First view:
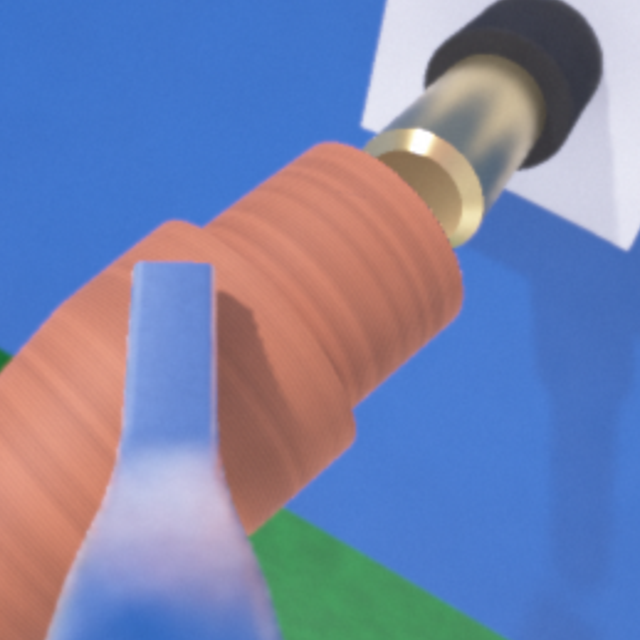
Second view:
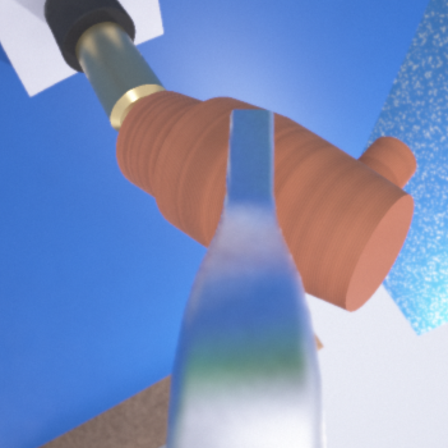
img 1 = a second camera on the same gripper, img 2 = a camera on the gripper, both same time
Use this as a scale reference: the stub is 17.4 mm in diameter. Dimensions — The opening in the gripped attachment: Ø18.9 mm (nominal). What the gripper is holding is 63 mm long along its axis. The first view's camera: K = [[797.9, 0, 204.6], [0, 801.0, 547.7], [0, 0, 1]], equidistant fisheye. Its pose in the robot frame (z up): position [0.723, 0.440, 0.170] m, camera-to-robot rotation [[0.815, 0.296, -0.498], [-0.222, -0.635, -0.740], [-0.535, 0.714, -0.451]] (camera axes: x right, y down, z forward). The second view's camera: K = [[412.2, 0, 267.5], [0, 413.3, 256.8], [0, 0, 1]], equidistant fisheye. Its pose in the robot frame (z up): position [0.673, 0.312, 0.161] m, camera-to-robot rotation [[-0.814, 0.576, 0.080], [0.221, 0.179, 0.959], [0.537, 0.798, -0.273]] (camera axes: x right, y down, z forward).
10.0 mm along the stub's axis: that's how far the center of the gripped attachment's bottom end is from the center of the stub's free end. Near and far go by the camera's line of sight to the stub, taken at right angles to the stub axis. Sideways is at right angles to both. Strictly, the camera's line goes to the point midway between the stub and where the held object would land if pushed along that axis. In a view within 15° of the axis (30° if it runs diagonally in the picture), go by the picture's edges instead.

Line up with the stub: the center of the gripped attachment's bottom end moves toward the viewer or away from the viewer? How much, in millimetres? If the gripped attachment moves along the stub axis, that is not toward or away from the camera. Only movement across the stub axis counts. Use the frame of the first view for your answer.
0 mm
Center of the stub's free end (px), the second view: [143, 115]
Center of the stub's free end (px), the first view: [411, 198]
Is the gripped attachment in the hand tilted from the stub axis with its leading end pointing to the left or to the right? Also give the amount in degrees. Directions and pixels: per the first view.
Right, 10°
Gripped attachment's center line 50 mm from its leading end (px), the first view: [37, 522]
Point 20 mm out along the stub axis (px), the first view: [343, 278]
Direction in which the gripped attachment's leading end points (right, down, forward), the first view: [0.75, -0.66, 0.07]
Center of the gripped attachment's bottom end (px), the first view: [380, 235]
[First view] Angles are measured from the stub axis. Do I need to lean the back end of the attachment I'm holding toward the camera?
Yes.
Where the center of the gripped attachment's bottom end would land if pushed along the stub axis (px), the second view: [143, 114]
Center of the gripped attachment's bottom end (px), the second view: [158, 139]
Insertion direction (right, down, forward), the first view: [0.54, -0.71, 0.45]
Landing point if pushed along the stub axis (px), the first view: [411, 199]
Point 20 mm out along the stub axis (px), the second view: [176, 167]
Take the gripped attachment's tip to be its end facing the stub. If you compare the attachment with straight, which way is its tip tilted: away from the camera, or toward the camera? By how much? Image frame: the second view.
Away from the camera, 16 degrees
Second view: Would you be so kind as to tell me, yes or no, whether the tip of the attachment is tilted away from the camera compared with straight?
Yes
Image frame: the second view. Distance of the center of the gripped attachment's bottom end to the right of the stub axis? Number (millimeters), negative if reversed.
0
